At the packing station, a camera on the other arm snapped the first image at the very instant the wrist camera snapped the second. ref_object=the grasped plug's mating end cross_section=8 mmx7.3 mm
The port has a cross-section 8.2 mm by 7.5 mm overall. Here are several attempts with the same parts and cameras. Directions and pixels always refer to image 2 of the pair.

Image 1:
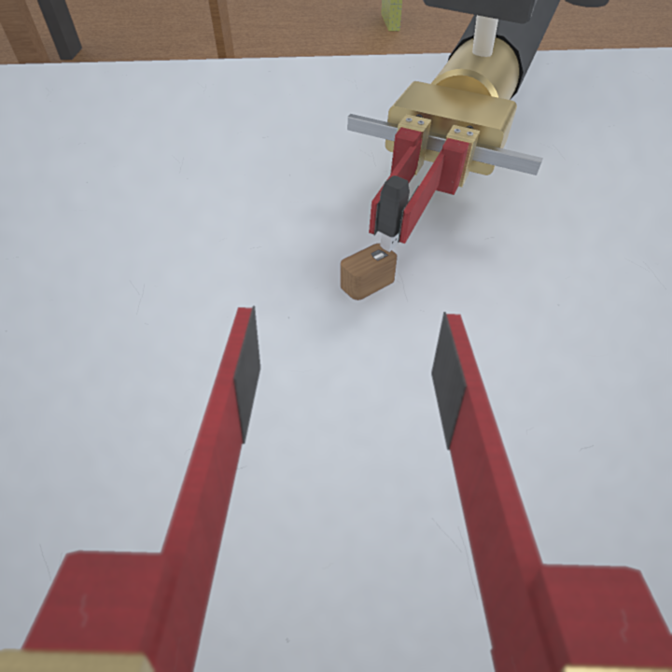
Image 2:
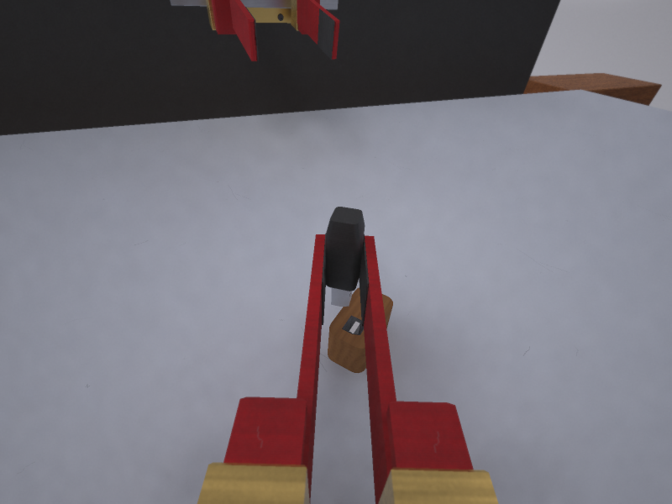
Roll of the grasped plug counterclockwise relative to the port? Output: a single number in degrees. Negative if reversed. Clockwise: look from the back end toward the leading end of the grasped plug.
+15
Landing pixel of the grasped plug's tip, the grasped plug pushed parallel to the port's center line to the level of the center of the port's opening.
(340, 317)

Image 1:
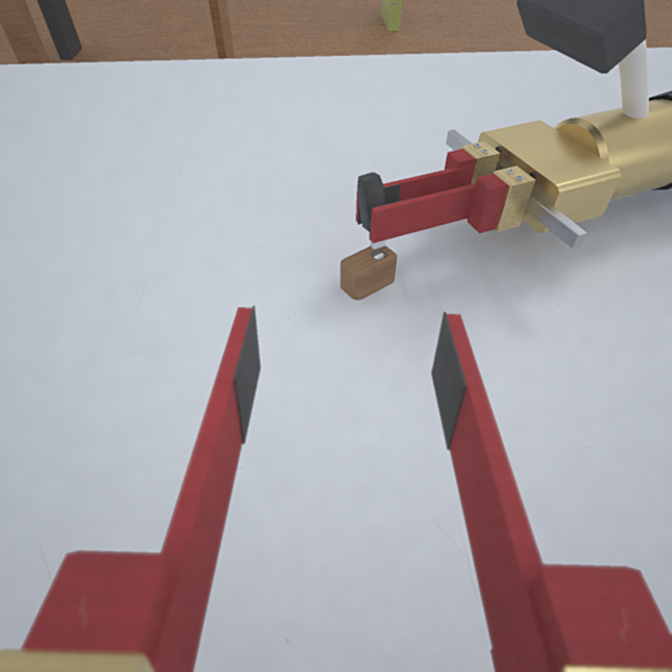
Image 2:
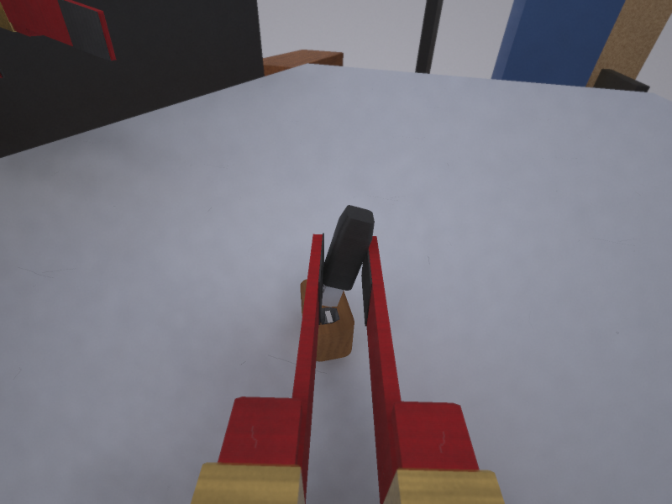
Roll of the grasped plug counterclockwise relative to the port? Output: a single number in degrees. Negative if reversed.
-14
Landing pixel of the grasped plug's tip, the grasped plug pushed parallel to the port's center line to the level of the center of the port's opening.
(328, 312)

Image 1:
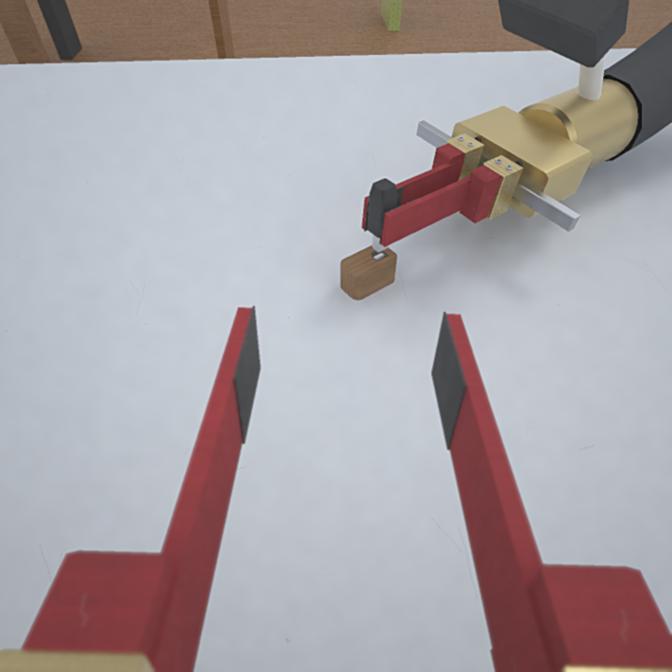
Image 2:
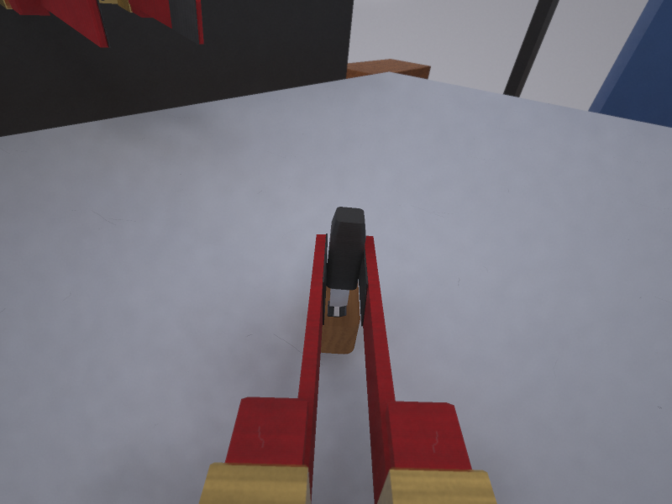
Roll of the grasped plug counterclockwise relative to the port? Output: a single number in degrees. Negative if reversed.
0
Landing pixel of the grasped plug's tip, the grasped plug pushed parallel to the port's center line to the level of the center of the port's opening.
(337, 309)
